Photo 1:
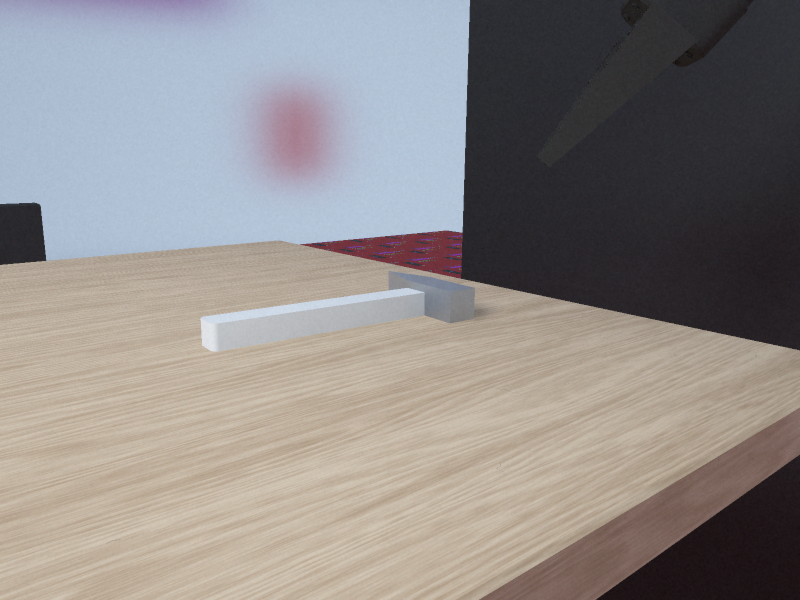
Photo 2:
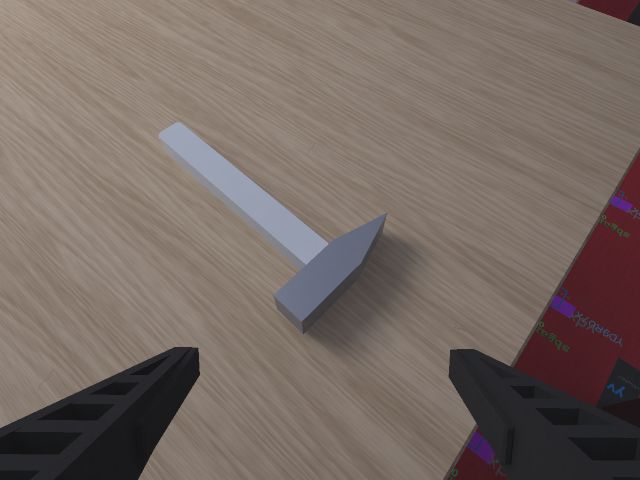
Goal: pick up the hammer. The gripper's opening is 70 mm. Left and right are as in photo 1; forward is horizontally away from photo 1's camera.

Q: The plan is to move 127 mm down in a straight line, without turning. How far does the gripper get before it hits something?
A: About 102 mm
